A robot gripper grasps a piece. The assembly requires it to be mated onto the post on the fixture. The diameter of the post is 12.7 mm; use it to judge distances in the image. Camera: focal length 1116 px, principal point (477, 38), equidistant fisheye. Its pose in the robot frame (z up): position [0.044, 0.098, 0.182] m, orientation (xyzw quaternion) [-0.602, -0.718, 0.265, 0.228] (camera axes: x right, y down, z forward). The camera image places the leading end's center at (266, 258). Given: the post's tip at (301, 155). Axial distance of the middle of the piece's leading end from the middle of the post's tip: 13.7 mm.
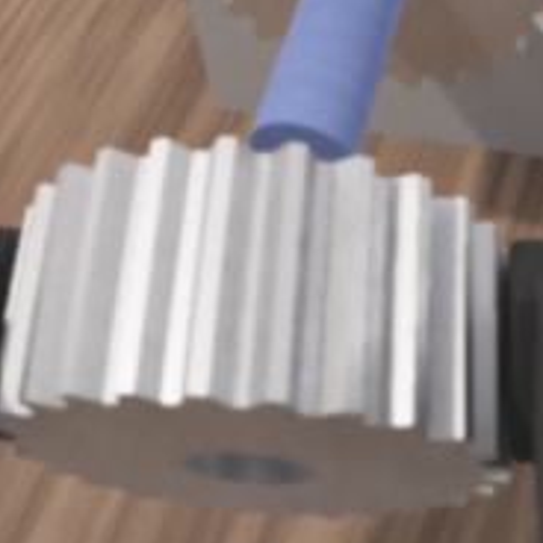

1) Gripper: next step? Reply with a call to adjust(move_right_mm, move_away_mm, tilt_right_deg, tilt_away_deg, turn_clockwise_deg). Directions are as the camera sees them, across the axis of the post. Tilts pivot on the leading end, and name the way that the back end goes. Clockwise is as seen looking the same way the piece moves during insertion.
adjust(0.2, -0.5, -11, -3, 0)
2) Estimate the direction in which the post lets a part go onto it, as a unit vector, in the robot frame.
[-1.00, 0.00, 0.00]
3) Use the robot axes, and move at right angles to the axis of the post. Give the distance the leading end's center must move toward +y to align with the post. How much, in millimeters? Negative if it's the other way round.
0.3
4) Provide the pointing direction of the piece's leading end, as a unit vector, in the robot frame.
[-0.98, -0.17, 0.10]
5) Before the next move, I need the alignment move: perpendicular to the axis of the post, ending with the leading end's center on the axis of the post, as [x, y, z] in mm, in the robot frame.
[0.0, 0.3, 0.4]
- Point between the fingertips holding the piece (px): (265, 314)
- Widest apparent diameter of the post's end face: 109 px
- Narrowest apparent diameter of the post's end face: 57 px
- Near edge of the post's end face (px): (310, 127)
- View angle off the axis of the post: 58.1°
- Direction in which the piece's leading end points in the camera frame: [0.00, -0.82, 0.58]
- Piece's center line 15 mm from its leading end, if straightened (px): (228, 380)
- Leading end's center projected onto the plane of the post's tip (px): (298, 157)
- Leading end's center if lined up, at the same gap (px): (268, 256)
